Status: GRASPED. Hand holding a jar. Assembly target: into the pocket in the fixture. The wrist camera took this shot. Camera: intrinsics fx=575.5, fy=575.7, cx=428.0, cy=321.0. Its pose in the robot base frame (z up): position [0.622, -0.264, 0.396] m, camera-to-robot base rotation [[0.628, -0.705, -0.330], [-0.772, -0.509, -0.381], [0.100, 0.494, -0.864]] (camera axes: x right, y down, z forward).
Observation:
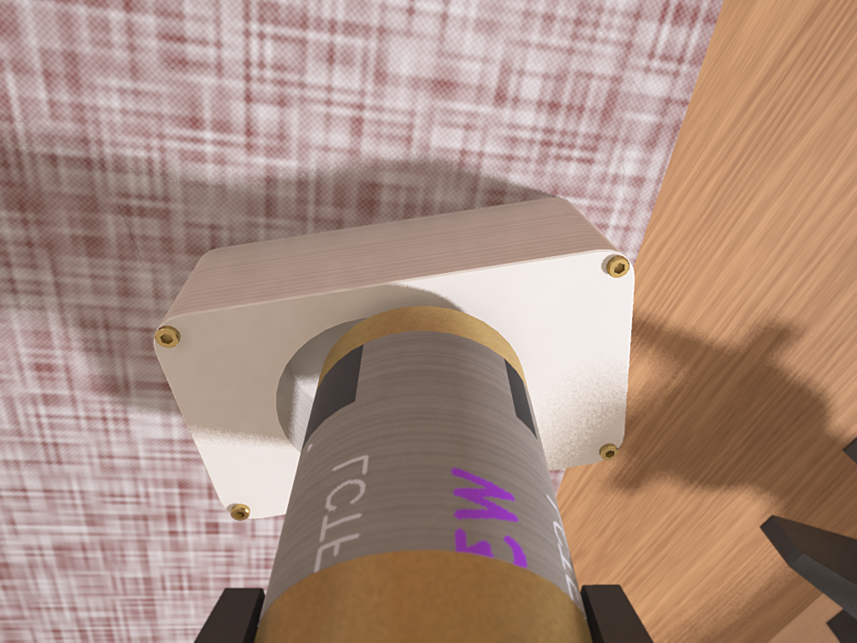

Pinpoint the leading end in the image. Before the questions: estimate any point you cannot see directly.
(422, 390)
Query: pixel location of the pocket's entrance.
(379, 405)
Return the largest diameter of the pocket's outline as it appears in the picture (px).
203 px
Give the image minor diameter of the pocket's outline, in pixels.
161 px
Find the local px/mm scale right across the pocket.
3.3
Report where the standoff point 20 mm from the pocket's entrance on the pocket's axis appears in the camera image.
(381, 451)
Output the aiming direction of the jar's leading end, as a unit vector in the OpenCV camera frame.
[-0.01, -0.53, 0.85]
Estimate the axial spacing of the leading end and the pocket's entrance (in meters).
0.0043 m
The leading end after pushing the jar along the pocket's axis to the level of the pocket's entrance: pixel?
(421, 381)
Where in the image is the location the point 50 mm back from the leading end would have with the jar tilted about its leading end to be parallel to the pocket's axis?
(443, 529)
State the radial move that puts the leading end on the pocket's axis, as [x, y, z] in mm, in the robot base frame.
[-14.0, 4.7, 0.0]
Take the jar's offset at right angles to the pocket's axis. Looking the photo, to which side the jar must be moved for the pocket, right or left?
Left
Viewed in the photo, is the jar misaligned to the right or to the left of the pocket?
Right
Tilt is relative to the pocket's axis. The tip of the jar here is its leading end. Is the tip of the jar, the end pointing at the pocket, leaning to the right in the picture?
Yes
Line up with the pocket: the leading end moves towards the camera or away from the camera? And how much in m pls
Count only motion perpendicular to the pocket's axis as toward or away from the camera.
away, 0.0072 m
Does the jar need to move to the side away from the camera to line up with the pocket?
Yes
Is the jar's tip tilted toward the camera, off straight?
Yes.
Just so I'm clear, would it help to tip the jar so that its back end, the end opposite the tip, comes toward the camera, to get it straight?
Yes
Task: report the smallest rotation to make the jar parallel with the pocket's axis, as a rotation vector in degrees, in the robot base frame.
[3, 5, 0]
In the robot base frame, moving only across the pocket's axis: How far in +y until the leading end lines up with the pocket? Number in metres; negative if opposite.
0.0047
